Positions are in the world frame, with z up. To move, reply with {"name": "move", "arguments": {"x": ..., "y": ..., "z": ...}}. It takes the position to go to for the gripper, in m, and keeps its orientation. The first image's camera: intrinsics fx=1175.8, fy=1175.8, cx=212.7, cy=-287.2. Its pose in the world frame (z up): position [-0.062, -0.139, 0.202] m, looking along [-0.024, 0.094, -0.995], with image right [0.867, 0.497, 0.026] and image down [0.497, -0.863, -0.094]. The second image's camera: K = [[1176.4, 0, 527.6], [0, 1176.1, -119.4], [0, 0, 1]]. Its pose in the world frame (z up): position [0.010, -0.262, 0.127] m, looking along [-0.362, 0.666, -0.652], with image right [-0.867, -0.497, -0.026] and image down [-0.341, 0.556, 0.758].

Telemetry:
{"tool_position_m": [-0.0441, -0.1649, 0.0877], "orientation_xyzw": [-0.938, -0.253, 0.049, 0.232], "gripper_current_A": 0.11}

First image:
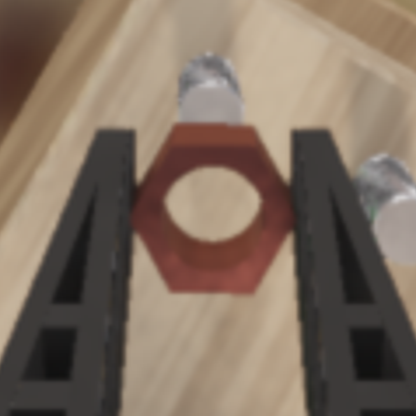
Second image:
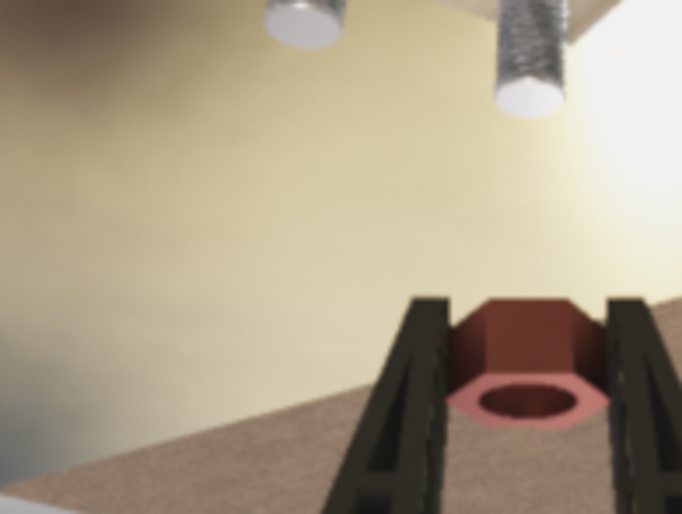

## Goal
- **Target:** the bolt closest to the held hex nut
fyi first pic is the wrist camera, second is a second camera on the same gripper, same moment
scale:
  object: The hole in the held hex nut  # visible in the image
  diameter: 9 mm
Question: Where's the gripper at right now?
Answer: [-0.0441, -0.1649, 0.0877]
